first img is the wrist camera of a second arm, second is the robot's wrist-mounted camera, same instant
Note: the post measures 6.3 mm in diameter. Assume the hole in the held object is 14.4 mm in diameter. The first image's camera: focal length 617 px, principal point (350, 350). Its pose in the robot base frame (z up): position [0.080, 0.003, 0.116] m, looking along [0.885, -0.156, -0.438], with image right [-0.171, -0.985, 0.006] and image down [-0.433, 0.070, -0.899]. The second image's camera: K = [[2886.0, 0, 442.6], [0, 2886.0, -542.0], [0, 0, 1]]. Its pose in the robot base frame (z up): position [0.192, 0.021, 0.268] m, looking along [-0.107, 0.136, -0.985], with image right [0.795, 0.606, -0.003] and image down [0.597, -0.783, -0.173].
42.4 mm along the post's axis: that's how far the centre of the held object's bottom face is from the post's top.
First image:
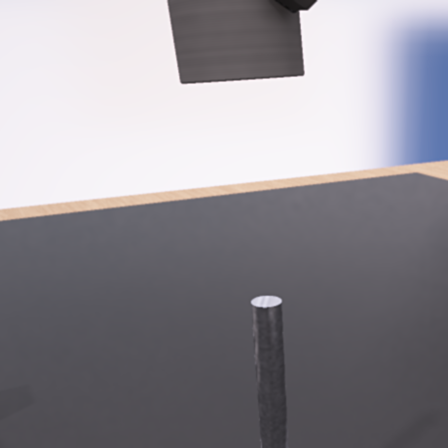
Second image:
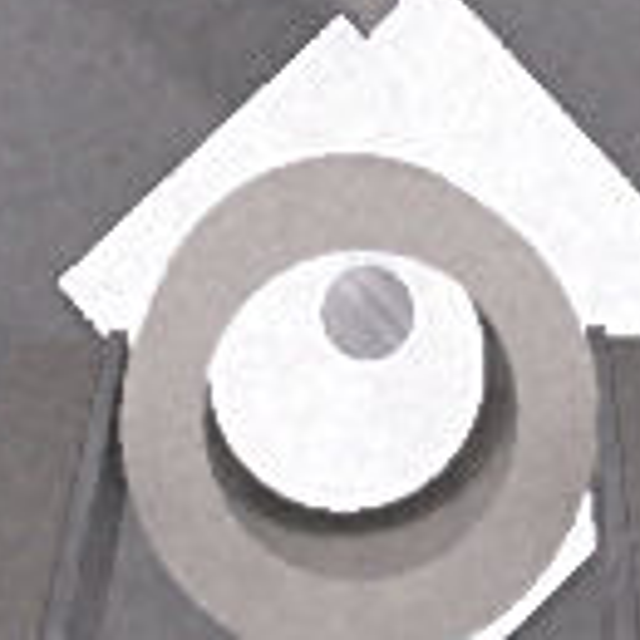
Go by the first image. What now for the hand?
Swing the held object's tail end 3° to the right and 2° toward the viewer, pivoting on its leading end. Then guide it straight on.
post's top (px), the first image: (266, 301)
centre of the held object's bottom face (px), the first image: (243, 80)
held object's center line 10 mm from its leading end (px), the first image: (235, 15)
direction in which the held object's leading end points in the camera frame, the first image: [0.06, 0.91, 0.41]
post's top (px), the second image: (367, 313)
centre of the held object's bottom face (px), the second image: (346, 364)
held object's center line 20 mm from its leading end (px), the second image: (360, 413)
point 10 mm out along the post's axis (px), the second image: (363, 331)
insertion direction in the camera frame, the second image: [0.00, 0.17, 0.98]
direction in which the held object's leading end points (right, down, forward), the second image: [-0.06, 0.20, 0.98]
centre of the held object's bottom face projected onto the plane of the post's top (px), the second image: (369, 278)
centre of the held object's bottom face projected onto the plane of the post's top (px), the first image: (257, 304)
